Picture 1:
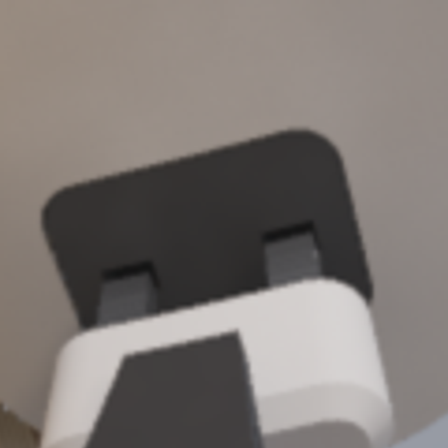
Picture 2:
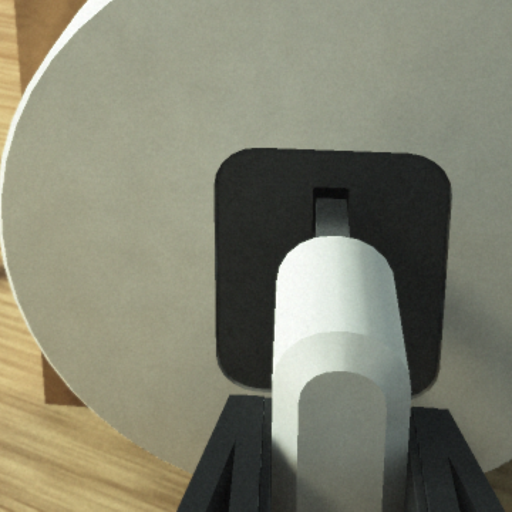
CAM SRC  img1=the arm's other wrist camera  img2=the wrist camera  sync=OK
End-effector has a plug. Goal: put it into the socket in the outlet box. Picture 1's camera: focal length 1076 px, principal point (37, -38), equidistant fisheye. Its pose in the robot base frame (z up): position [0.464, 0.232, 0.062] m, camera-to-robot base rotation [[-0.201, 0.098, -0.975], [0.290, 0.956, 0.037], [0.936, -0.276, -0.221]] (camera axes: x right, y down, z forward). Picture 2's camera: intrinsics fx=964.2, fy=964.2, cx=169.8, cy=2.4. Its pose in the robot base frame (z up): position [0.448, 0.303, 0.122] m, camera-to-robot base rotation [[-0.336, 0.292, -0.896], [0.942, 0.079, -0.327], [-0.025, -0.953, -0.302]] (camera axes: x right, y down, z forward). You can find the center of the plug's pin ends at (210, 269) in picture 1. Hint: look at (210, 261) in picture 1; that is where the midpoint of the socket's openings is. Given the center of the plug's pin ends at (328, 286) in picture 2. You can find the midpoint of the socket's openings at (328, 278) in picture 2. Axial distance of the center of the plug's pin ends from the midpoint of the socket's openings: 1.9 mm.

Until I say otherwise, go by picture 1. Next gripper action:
It's lined up and straight, so guide it straight in.
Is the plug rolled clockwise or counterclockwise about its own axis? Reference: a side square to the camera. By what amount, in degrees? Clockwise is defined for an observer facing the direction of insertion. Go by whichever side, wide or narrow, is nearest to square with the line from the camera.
counterclockwise, 14°
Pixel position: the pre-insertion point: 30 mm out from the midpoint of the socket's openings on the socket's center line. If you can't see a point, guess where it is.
(210, 407)
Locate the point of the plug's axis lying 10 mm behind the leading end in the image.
(211, 313)
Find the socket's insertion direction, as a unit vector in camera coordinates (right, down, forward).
[0.14, -0.29, 0.95]
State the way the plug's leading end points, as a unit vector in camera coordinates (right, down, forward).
[0.13, -0.30, 0.95]
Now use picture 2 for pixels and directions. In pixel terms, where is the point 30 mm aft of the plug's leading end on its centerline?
(335, 441)
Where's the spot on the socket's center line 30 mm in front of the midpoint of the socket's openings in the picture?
(333, 430)
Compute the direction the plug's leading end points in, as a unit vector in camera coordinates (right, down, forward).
[0.13, -0.30, 0.95]
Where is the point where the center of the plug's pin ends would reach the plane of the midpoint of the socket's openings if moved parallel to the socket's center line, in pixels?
(328, 278)
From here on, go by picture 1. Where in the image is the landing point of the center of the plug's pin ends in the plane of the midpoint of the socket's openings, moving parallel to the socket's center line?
(210, 261)
